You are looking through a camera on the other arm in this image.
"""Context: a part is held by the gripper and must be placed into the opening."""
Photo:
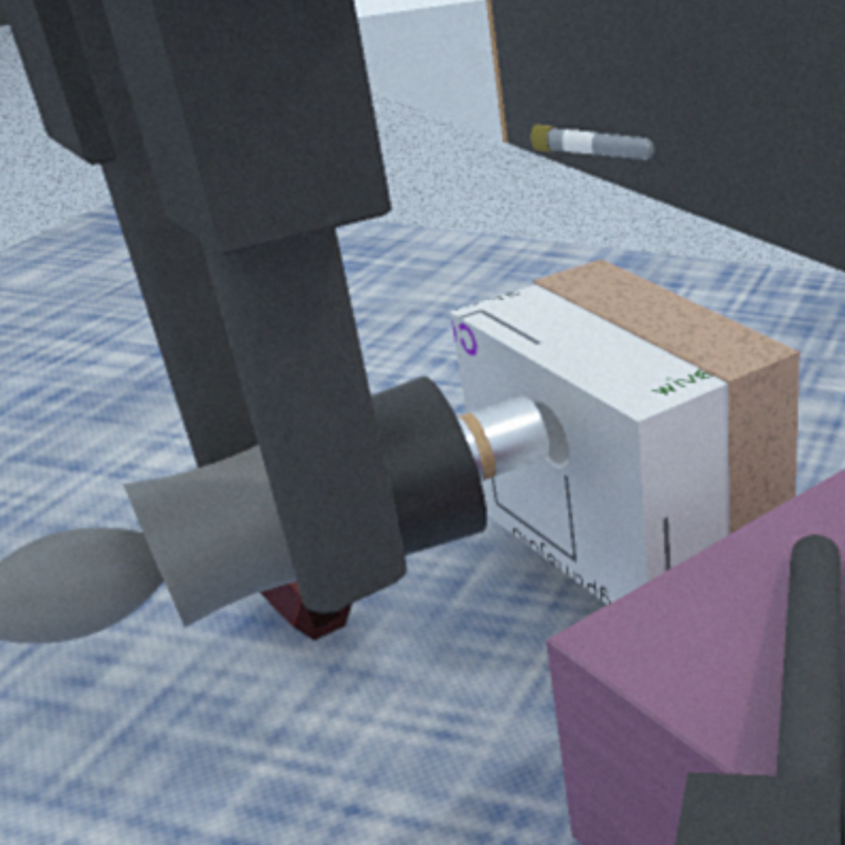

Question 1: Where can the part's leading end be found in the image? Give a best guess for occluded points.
[535, 427]
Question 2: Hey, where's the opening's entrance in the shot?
[547, 434]
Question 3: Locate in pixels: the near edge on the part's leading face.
[543, 423]
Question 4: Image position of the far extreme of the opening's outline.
[534, 440]
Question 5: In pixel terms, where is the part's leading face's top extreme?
[523, 397]
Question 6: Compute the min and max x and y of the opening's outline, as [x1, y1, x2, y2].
[528, 403, 567, 465]
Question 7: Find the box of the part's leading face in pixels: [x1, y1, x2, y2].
[520, 396, 549, 456]
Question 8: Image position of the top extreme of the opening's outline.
[534, 404]
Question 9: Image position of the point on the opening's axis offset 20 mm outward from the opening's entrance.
[469, 466]
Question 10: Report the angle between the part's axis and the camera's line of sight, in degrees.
73
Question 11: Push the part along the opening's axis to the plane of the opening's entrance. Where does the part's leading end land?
[557, 418]
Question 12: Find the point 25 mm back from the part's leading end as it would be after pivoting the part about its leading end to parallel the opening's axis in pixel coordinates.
[431, 468]
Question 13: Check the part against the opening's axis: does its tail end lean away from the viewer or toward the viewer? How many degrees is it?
9° away
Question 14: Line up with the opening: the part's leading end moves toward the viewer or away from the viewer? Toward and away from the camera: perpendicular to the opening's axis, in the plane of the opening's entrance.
away
